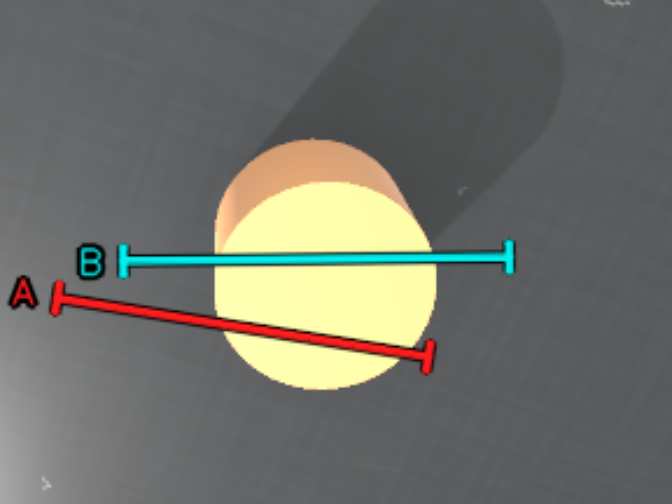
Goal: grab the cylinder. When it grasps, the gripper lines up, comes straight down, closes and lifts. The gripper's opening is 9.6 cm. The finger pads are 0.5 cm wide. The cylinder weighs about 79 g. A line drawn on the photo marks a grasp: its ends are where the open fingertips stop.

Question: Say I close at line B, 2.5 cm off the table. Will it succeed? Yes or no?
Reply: Yes
